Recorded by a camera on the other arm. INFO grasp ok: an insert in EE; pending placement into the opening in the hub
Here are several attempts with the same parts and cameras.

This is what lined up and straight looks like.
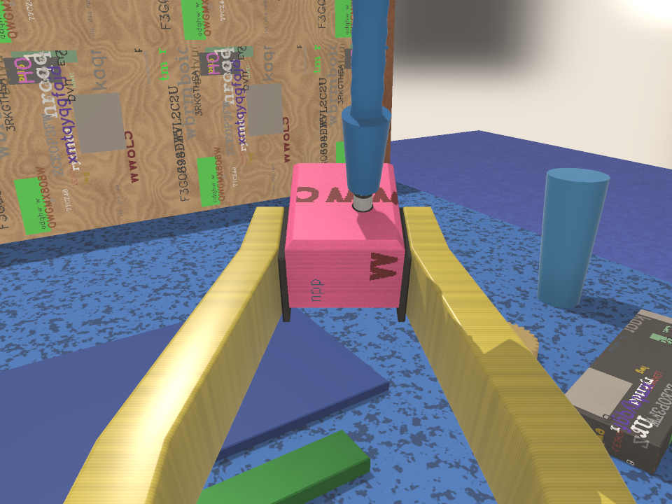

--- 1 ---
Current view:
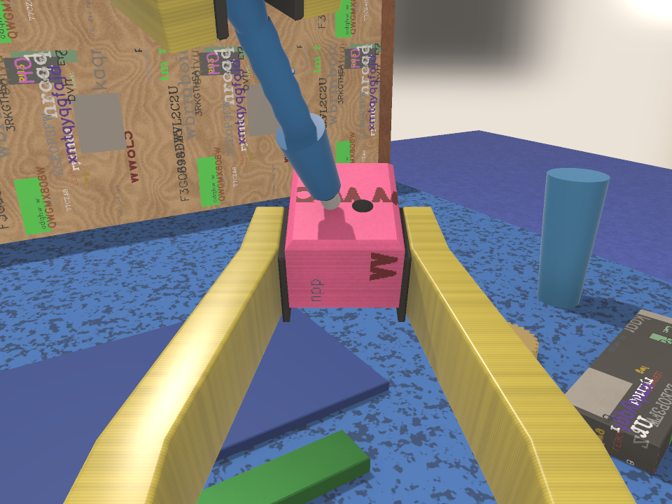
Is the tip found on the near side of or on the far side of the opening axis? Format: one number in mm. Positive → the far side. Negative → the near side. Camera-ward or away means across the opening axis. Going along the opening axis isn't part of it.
-0.6
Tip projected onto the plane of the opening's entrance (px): (331,206)
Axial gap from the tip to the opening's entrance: 1.4 mm

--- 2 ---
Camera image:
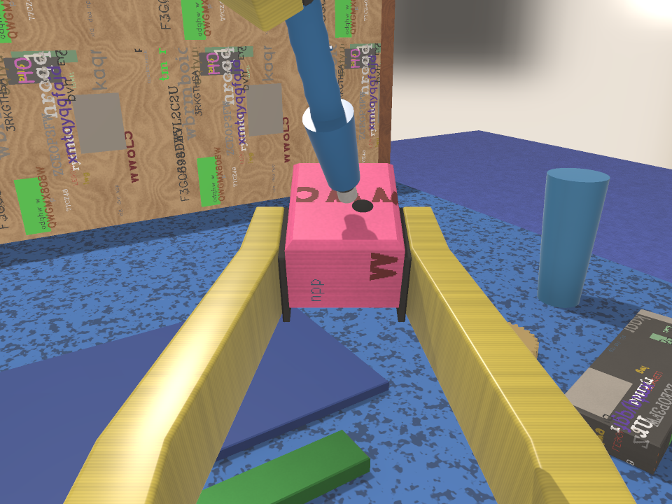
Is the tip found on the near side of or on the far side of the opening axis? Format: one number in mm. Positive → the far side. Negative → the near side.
-1.7
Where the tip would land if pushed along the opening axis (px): (347,209)
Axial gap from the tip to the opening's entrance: 4.2 mm

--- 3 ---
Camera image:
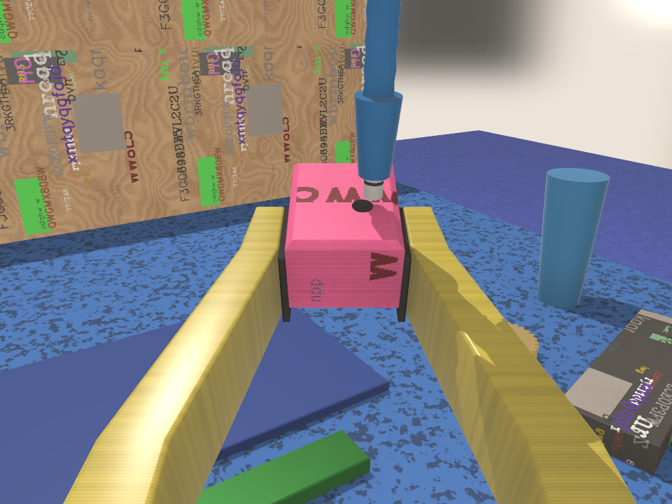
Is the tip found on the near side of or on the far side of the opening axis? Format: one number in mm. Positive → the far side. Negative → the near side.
0.6
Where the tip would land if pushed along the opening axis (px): (372,204)
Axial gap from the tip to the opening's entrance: 2.7 mm

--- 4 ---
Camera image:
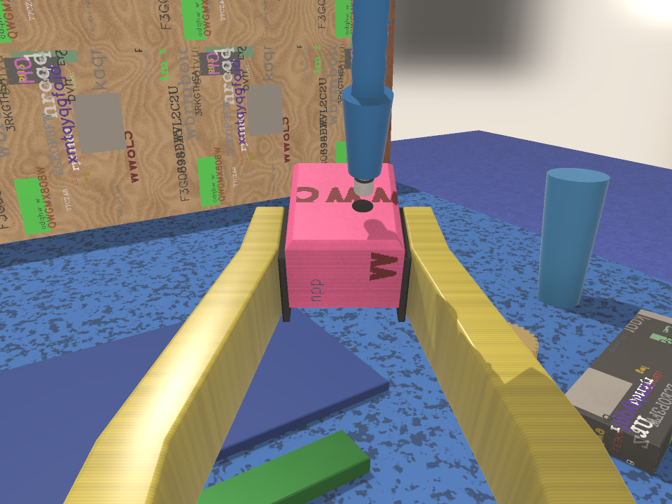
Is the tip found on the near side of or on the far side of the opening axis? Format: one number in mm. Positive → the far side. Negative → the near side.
-2.0
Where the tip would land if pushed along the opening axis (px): (362,210)
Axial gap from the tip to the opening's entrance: 6.2 mm

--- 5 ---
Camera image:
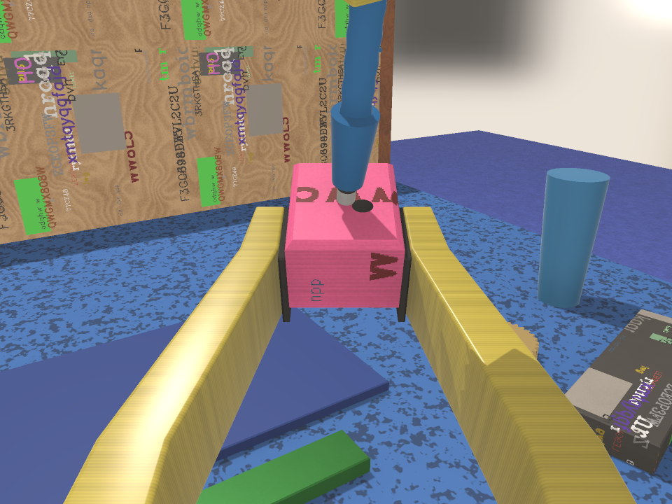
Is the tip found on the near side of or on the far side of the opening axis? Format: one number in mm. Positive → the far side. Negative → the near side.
2.1
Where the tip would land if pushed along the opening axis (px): (345,200)
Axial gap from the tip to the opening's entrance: 0.4 mm

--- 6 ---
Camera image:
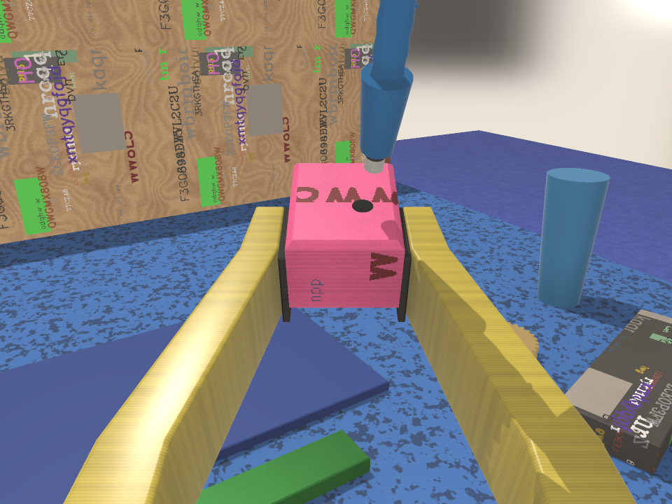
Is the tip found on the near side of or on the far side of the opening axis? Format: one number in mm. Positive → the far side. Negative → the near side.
2.2
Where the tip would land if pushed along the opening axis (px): (371,201)
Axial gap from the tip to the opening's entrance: 10.6 mm

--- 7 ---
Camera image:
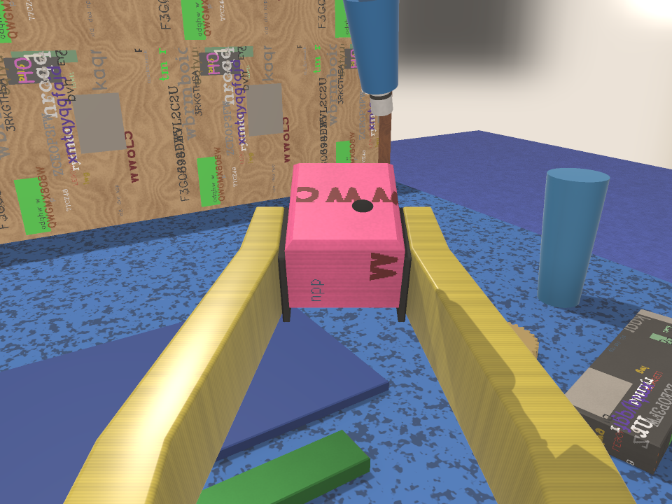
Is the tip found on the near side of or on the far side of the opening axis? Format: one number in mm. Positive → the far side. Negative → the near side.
0.6
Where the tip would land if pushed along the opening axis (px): (376,205)
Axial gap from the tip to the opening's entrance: 27.1 mm
